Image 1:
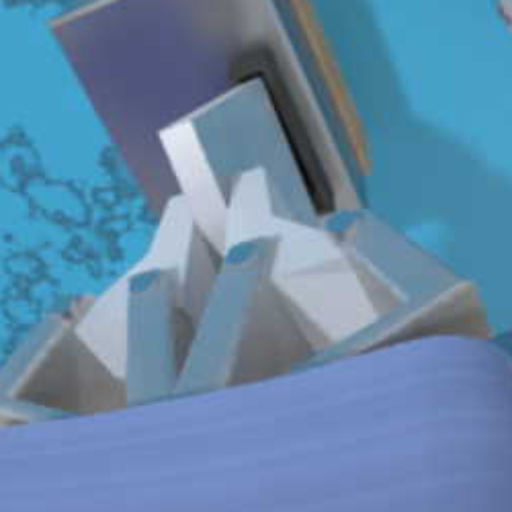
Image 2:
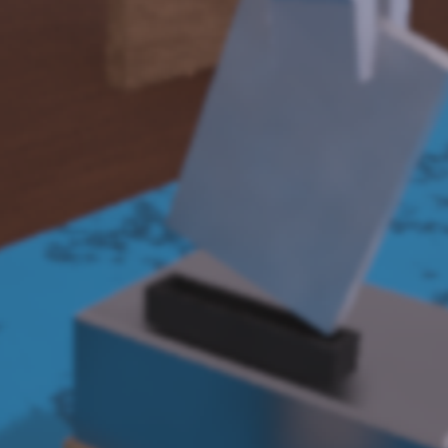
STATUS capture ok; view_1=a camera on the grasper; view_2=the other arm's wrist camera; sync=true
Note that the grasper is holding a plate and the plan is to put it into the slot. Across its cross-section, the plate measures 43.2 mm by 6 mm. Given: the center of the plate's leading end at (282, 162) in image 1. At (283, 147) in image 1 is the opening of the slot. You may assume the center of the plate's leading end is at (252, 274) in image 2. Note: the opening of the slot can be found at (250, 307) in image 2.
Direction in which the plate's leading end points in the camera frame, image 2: [-0.31, 0.76, 0.57]
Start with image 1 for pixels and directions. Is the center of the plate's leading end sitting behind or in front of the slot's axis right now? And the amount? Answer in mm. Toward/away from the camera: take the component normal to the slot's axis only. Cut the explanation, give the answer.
0 mm
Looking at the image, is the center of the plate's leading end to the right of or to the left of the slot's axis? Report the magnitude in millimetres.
0 mm
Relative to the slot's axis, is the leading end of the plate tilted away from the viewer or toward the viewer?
Away
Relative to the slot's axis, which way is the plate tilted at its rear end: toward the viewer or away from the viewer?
Toward
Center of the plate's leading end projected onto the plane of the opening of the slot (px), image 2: (249, 307)
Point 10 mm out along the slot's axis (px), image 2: (253, 263)
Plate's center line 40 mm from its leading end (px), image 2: (318, 108)
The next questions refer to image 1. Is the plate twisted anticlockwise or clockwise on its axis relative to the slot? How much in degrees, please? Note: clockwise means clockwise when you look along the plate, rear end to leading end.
Anticlockwise, 1 degree
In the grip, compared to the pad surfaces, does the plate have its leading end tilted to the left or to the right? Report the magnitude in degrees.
Left, 1 degree
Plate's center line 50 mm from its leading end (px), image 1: (238, 225)
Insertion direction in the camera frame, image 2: [-0.06, 0.89, 0.45]
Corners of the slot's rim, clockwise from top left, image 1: (237, 79), (261, 70), (325, 208), (303, 215)
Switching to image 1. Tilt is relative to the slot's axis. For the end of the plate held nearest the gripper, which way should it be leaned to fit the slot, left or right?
right
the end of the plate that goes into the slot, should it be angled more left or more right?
left
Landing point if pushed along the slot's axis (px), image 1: (283, 147)
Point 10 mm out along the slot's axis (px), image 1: (281, 166)
